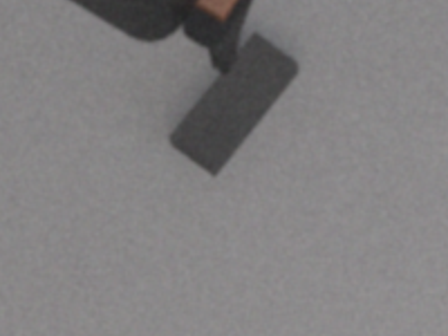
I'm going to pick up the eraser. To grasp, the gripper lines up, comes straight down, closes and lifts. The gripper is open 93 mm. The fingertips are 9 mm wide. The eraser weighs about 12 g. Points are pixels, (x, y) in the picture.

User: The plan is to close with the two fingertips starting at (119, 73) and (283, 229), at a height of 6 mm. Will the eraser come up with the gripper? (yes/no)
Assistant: yes
